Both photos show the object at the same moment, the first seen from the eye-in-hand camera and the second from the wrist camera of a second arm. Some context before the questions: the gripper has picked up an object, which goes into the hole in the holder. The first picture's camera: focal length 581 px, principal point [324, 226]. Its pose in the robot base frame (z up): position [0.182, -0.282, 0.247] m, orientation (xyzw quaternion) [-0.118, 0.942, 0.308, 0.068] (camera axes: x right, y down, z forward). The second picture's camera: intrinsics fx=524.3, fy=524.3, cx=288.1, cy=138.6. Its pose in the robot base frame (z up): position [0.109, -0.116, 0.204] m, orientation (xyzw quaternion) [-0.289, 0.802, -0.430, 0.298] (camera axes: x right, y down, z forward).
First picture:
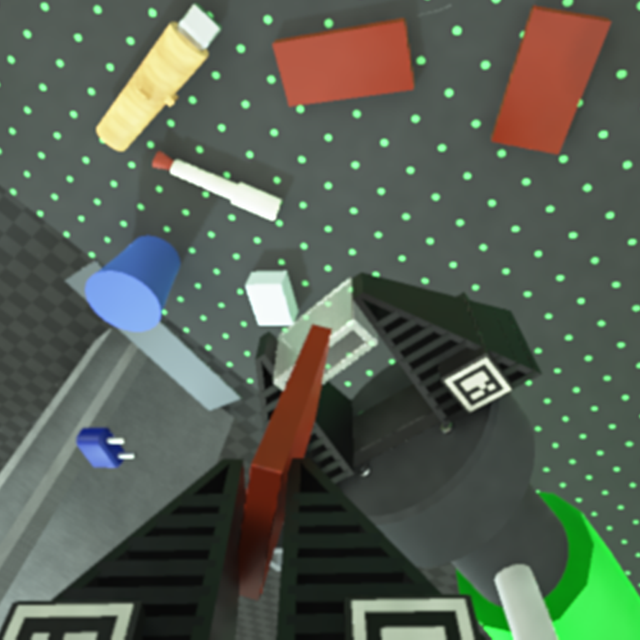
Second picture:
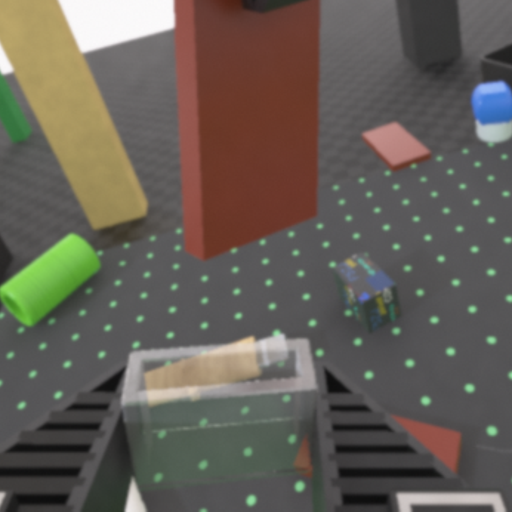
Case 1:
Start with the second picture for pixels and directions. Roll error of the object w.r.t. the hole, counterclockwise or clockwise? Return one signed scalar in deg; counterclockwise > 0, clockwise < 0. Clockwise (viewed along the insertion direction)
38
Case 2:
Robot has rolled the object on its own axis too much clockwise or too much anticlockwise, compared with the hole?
anticlockwise
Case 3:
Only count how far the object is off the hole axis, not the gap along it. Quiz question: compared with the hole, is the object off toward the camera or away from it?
Away from it
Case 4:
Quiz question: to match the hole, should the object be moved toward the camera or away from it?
Toward it
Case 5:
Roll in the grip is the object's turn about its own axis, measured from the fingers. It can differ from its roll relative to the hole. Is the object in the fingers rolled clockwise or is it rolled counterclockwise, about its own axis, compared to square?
clockwise
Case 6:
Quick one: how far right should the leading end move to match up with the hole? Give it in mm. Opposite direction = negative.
-7
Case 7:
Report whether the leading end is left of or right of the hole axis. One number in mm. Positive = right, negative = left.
7
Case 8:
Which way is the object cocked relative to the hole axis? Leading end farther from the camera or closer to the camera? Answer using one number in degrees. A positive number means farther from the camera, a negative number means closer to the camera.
-13
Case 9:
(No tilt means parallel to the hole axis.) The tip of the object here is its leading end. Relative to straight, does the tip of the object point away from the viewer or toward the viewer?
toward
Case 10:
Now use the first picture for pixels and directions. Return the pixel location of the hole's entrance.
[324, 363]
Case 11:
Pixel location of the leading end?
[313, 373]
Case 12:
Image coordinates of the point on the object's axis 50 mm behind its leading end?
[265, 505]
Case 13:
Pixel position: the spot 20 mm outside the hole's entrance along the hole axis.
[324, 407]
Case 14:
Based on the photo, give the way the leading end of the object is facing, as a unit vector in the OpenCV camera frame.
[0.16, -0.26, 0.95]
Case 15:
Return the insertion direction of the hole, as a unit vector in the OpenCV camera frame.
[0.00, -0.43, 0.90]
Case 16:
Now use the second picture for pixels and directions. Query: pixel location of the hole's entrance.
[221, 368]
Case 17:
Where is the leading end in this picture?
[256, 233]
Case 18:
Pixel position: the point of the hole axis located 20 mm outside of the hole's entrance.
[218, 288]
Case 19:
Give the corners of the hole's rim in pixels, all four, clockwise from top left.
[142, 360], [297, 348], [301, 376], [138, 390]
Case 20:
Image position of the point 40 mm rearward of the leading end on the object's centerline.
[253, 22]
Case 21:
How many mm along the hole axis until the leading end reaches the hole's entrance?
22 mm
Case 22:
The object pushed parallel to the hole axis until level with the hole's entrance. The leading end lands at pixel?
[256, 317]
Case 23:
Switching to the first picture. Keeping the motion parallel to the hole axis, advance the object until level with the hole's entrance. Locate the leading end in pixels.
[314, 326]
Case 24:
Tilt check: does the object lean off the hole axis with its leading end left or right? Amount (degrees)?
right, 9°
